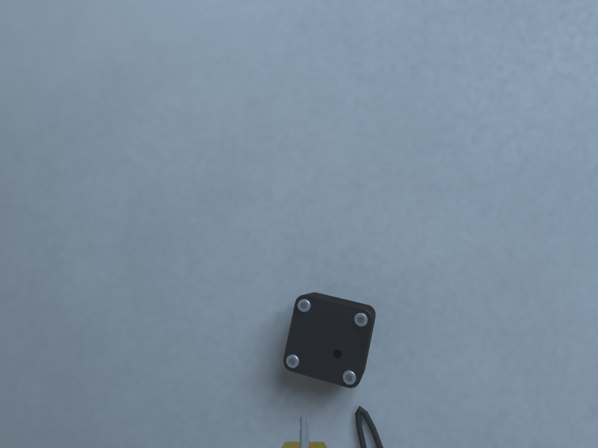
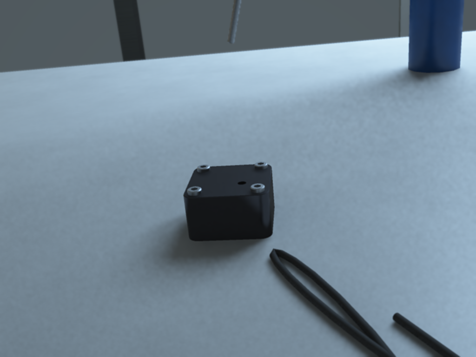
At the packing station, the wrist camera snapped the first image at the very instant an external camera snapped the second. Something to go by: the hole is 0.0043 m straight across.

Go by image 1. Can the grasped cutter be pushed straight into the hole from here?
Not yet. Tilt the grasped cutter's back end 14° left and 6° up in the image, pivoting on its leading end. Move the grasped cutter 8.6 mm up in the image. Then push it straight in.
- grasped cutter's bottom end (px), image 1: (304, 418)
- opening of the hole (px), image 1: (337, 353)
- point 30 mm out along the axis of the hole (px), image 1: (325, 367)
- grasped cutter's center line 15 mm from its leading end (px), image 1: (304, 441)
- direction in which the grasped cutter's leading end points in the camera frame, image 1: [0.00, 0.00, 1.00]
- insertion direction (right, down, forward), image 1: [0.24, 0.10, 0.96]
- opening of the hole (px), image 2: (241, 183)
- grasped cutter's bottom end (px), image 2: (230, 42)
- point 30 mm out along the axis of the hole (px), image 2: (236, 123)
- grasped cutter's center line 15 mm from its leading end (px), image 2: (236, 6)
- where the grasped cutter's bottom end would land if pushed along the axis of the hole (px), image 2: (244, 189)
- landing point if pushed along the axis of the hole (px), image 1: (337, 371)
